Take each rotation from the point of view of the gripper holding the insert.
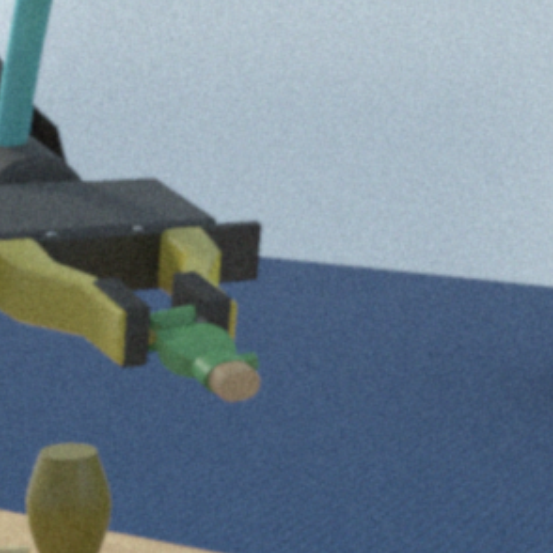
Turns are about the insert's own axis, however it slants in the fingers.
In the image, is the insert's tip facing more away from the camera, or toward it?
Toward
